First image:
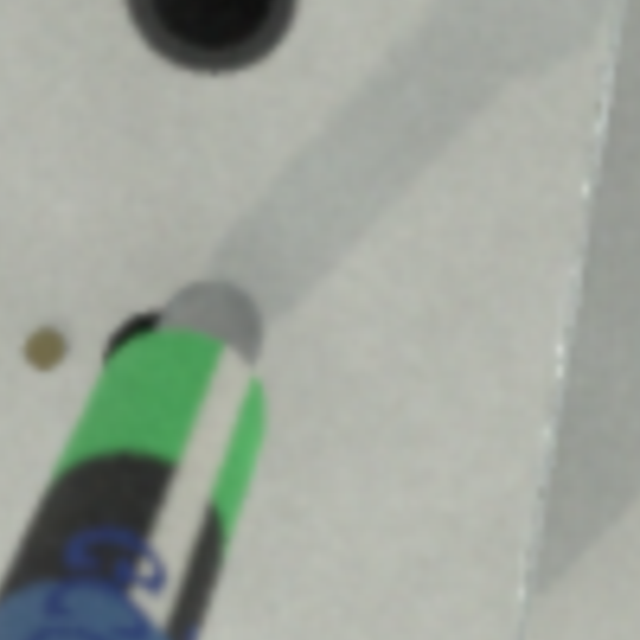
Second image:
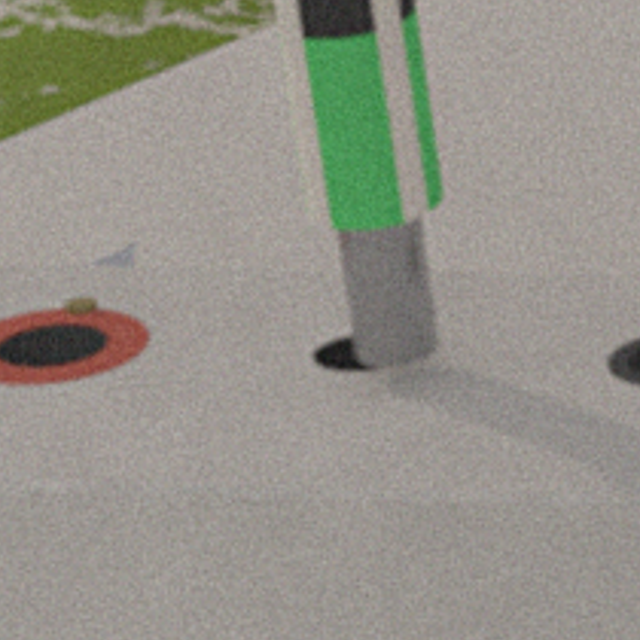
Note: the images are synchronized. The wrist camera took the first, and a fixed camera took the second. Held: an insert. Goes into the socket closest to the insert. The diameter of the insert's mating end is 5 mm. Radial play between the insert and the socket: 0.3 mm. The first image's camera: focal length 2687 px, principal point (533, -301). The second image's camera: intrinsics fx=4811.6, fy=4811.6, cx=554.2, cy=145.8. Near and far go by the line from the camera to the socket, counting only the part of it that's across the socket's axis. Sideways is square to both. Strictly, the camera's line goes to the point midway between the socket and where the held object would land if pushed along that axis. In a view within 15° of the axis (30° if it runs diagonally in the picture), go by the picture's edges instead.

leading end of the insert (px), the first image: (213, 327)
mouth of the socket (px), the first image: (160, 367)
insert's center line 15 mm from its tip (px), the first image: (154, 474)
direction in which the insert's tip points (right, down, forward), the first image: [0.05, -0.18, 0.98]
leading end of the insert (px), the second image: (398, 349)
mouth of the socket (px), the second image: (360, 352)
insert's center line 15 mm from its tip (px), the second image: (361, 107)
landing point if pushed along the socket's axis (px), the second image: (399, 370)
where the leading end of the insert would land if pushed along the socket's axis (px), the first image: (218, 317)

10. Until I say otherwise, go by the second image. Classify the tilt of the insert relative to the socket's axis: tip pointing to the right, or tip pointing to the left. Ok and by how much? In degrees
right, 3 degrees

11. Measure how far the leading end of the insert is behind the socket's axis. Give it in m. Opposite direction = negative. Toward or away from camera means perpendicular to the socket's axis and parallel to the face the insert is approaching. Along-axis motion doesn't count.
-0.003

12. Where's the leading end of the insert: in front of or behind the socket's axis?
in front

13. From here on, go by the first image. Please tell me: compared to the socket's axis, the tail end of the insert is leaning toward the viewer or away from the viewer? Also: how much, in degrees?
away, 2 degrees

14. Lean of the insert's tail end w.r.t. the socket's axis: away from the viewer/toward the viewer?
away
